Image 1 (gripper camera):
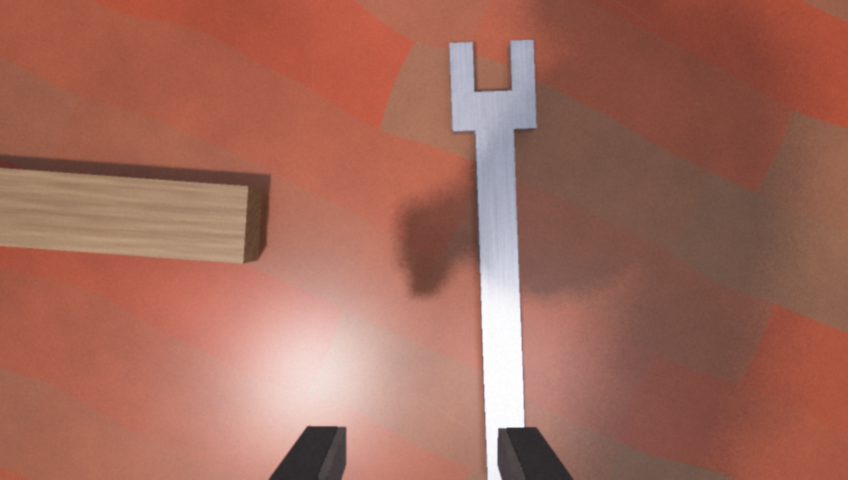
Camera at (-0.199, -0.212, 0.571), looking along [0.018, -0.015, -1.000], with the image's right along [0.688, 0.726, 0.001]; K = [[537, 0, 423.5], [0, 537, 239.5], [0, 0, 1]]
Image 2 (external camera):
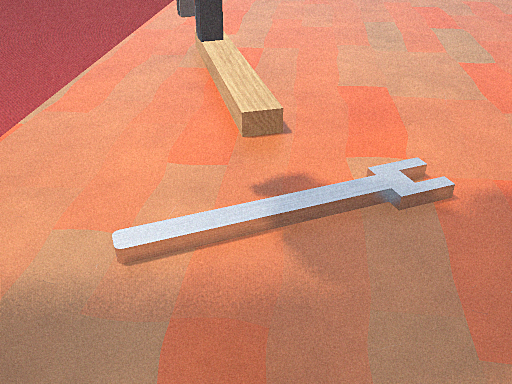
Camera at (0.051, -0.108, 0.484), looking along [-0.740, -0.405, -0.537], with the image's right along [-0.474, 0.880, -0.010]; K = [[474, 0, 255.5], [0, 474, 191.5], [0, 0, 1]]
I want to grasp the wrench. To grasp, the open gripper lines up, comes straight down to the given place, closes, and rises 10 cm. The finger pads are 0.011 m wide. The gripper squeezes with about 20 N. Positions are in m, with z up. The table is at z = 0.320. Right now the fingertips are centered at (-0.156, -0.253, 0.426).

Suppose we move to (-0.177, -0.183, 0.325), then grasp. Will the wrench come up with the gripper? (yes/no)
yes

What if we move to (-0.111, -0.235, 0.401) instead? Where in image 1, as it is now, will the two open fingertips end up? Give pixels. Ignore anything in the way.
(495, 477) and (624, 477)

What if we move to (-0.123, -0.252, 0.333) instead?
(428, 411) and (520, 412)

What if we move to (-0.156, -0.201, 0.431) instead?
(488, 317) and (645, 318)

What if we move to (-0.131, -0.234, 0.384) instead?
(452, 411) and (568, 411)
